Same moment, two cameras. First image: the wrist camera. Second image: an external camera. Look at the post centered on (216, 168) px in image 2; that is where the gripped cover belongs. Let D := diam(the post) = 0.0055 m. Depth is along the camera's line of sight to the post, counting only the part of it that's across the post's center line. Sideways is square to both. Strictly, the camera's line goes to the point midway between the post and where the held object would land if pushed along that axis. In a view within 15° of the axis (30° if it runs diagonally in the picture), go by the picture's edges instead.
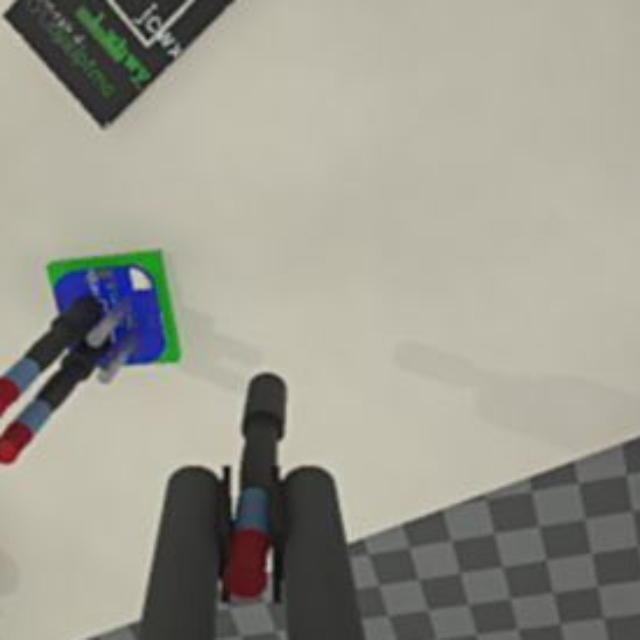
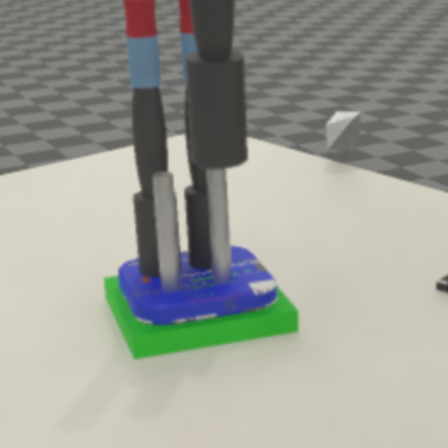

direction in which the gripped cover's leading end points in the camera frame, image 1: [0.08, -0.36, 0.93]
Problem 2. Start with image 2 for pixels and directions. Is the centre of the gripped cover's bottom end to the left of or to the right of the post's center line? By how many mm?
right, 1.0 mm
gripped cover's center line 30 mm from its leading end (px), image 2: [213, 23]
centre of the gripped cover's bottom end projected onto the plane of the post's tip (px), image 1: [273, 362]
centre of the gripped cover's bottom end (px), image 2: [220, 160]
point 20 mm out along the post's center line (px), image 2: [211, 96]
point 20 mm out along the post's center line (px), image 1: [72, 364]
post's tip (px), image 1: [94, 339]
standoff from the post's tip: 19.5 mm
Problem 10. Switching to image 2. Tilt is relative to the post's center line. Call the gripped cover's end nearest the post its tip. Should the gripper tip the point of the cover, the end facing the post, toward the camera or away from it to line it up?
Toward the camera
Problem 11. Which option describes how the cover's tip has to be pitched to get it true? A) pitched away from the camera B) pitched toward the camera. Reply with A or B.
B
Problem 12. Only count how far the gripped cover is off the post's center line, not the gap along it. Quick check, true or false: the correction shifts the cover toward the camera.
False
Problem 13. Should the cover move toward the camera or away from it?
away
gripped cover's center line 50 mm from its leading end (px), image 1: [255, 490]
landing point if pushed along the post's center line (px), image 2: [224, 244]
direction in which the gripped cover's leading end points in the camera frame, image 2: [0.01, 0.92, 0.39]
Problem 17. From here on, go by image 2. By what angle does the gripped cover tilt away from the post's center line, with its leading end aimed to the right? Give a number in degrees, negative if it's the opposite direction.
-0.4
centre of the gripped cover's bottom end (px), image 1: [267, 389]
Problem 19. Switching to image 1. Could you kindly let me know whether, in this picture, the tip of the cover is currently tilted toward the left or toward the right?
The tip is tilted toward the left.
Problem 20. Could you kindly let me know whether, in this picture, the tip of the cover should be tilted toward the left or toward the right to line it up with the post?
The tip should be tilted toward the right.
